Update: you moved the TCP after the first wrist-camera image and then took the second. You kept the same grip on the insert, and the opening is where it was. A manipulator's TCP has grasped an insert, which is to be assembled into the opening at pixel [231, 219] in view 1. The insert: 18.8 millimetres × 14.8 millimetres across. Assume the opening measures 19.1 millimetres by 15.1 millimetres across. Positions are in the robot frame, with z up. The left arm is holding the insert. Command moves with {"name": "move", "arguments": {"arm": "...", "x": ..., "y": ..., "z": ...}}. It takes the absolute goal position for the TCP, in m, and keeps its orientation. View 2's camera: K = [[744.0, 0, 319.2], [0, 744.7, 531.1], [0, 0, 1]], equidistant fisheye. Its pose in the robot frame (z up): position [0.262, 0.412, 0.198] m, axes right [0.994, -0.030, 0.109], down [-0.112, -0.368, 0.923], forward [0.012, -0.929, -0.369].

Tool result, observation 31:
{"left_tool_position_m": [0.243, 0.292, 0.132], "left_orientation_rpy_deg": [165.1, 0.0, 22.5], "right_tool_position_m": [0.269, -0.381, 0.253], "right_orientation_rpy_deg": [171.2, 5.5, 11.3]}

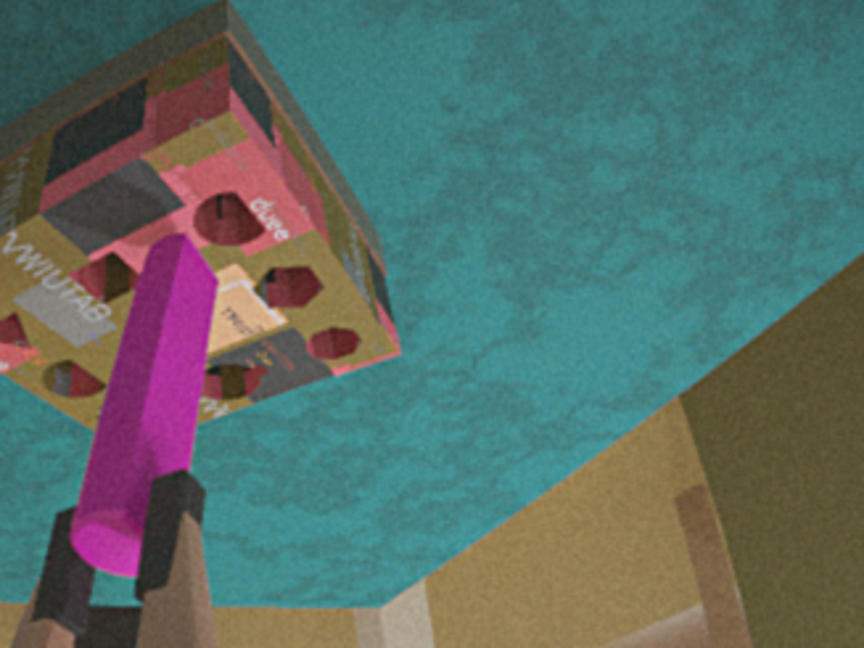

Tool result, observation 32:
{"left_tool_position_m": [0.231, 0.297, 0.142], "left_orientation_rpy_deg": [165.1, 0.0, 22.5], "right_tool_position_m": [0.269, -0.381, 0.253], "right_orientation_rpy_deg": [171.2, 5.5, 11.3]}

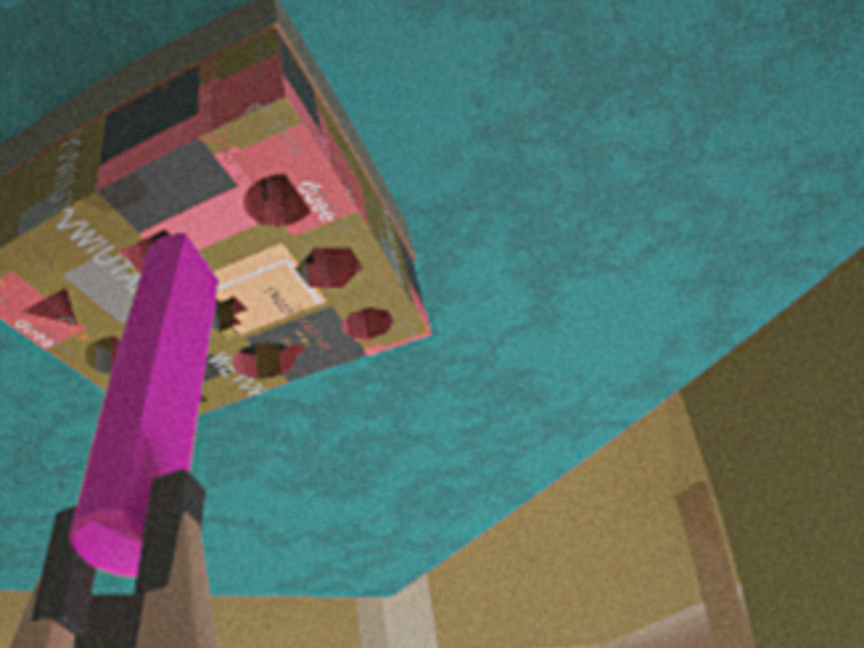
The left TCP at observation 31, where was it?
[0.243, 0.292, 0.132]

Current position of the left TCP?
[0.231, 0.297, 0.142]

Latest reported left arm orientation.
[165.1, 0.0, 22.5]
